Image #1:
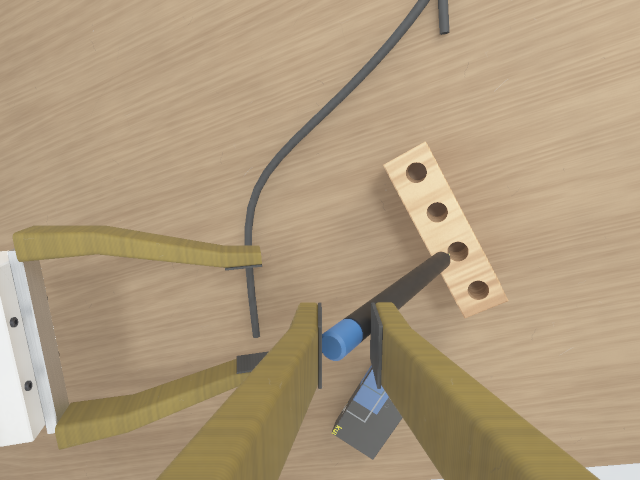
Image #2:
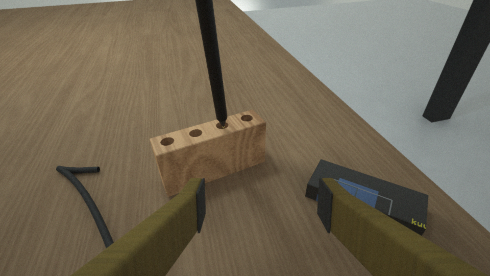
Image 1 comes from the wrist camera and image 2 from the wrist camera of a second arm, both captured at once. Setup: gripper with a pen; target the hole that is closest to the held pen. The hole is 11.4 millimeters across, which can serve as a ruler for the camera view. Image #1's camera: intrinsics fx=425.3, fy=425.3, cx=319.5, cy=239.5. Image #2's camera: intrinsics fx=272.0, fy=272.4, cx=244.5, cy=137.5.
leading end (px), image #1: [449, 254]
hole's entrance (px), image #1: [457, 251]
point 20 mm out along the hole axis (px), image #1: [459, 260]
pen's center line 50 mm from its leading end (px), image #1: [420, 277]
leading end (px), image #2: [223, 128]
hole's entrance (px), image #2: [222, 125]
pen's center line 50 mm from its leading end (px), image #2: [217, 86]
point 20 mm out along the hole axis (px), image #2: [220, 106]
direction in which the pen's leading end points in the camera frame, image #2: [0.03, 0.59, 0.81]
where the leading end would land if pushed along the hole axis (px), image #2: [223, 128]
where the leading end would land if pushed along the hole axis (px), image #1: [449, 254]

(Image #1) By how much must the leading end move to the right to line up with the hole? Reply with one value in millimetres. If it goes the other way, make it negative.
5

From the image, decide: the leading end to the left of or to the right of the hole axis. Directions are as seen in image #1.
left

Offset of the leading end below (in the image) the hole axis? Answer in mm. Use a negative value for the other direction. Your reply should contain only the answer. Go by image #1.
2

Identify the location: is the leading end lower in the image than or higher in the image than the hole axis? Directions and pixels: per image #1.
lower

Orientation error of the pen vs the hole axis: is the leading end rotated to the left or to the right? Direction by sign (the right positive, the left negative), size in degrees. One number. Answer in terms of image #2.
3

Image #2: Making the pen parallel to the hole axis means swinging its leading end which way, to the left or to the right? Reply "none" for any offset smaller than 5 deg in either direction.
none
